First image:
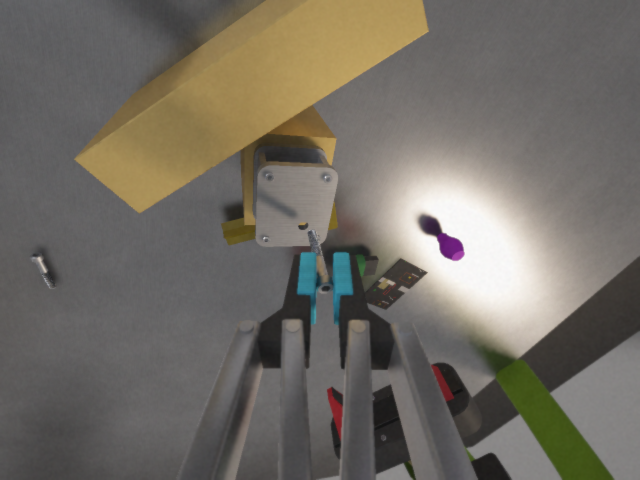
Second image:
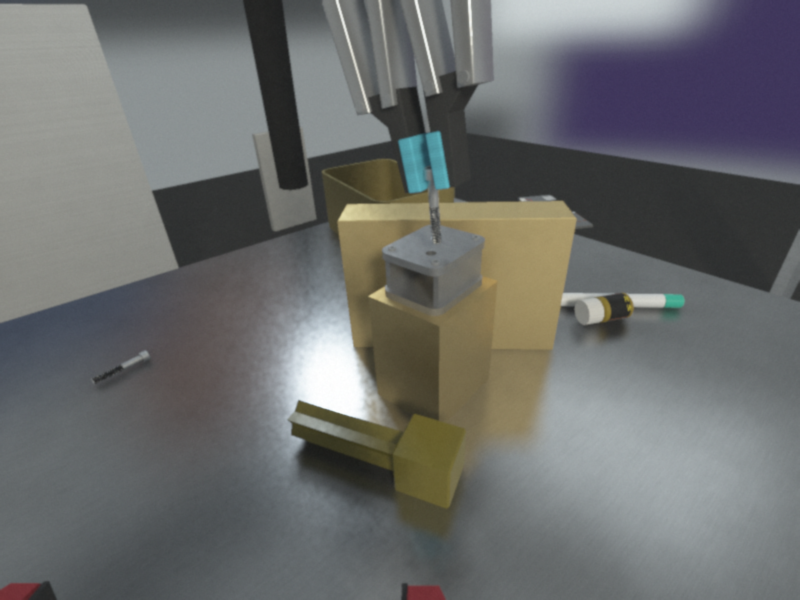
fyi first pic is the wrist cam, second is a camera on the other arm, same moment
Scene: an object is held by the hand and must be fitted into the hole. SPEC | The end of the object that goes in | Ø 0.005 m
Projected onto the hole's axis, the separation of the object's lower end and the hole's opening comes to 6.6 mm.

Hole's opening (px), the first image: (303, 225)
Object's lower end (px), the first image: (312, 232)
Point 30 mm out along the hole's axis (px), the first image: (315, 263)
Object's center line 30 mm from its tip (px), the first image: (322, 276)
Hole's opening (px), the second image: (431, 253)
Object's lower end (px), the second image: (436, 242)
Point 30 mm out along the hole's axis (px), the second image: (430, 195)
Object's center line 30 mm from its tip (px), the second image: (432, 183)
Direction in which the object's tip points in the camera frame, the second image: [0.11, 0.83, 0.54]
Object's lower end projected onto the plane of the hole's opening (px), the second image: (436, 254)
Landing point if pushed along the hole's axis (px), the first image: (309, 225)

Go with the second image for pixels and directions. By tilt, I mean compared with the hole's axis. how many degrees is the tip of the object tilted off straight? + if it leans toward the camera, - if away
-2°

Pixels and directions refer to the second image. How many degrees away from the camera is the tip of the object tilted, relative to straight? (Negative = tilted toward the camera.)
2°

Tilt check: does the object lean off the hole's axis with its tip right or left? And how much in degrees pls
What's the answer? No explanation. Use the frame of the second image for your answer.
Right, 4°

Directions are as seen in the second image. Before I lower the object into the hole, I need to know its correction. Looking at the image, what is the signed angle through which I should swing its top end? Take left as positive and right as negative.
-4°

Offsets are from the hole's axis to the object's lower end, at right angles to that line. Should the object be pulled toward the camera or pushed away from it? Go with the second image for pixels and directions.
pushed

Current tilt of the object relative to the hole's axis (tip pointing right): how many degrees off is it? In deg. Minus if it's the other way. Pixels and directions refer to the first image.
3

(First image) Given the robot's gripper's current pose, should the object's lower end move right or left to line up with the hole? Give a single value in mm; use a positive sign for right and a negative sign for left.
-3.2
